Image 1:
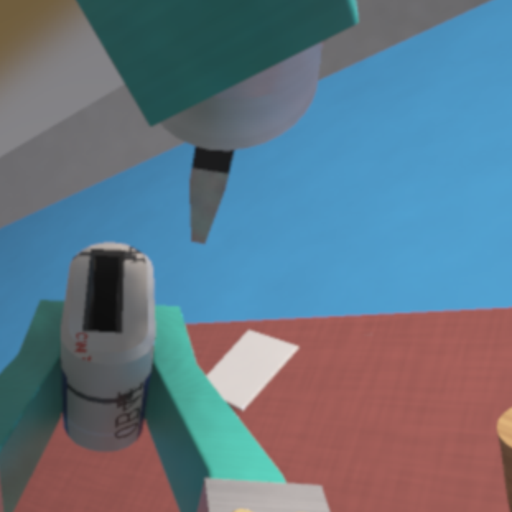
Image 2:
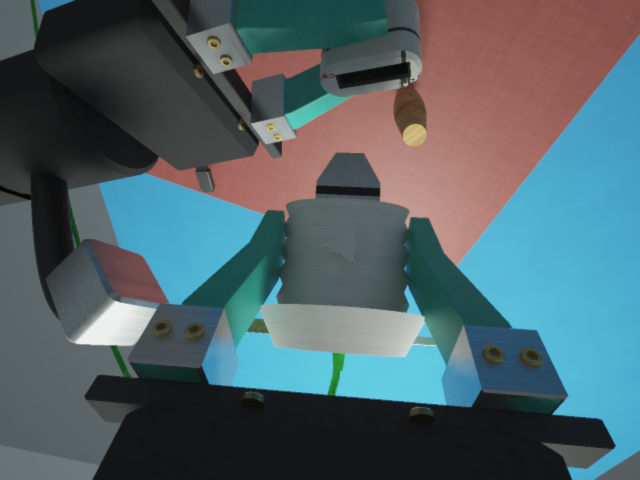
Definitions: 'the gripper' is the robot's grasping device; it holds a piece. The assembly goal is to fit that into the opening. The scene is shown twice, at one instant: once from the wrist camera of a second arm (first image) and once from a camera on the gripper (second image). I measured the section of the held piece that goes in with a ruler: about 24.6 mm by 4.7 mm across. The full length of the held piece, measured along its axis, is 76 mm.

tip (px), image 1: (203, 223)
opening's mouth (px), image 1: (105, 287)
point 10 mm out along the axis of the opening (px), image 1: (106, 245)
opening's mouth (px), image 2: (372, 76)
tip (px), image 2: (349, 154)
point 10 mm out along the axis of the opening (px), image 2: (373, 98)
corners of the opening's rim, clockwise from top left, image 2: (338, 76), (407, 64), (408, 75), (341, 87)
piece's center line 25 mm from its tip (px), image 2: (346, 211)
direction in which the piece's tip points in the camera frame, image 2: [0.07, -0.96, 0.28]
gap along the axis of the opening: 22.5 mm
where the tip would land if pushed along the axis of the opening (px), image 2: (350, 107)
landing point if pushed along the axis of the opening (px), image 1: (184, 328)
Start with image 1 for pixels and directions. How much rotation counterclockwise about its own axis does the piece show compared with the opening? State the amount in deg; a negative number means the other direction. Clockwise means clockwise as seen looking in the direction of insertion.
-13
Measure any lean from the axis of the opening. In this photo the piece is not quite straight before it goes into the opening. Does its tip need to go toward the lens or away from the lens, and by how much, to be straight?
Toward the lens, 2°
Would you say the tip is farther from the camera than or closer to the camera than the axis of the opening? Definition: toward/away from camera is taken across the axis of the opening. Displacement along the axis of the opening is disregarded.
closer
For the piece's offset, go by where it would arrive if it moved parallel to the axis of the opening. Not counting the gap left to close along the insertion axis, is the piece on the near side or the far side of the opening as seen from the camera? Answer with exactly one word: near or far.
near
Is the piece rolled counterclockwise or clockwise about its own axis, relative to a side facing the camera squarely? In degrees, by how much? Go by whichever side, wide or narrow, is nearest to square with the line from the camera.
2 degrees clockwise
